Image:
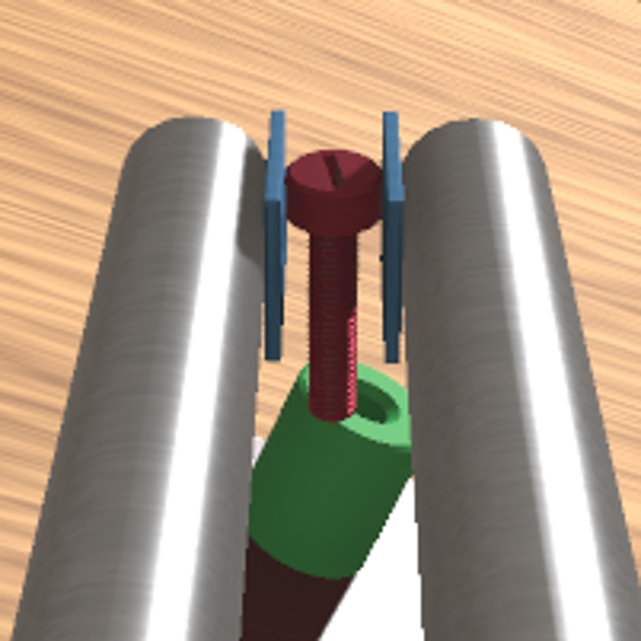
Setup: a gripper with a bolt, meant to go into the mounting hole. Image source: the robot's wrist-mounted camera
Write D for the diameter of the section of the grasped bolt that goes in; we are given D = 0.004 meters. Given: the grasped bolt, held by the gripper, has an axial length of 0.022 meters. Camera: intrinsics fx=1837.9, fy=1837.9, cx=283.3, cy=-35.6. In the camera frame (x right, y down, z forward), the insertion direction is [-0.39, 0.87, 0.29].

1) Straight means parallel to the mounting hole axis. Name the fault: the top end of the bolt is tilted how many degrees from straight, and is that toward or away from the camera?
10 degrees toward the camera

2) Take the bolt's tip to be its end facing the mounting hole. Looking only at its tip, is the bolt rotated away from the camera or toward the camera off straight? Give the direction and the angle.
Away from the camera, 10°

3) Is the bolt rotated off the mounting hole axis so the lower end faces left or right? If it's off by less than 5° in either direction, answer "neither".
right

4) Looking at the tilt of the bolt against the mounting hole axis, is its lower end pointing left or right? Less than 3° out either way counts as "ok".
right

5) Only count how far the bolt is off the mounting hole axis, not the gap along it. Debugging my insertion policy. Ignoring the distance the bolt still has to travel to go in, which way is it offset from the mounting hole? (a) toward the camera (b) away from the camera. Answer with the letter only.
a

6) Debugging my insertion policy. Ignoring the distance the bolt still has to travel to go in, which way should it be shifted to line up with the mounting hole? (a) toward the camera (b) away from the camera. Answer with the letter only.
b
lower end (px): (332, 408)
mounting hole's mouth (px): (367, 400)
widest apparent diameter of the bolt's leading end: 49 px
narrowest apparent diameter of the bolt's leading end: 29 px
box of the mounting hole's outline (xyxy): [343, 383, 391, 417]
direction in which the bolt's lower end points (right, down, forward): [0.00, 0.93, 0.36]

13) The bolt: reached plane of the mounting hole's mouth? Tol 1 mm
yes
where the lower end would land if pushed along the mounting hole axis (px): (328, 417)
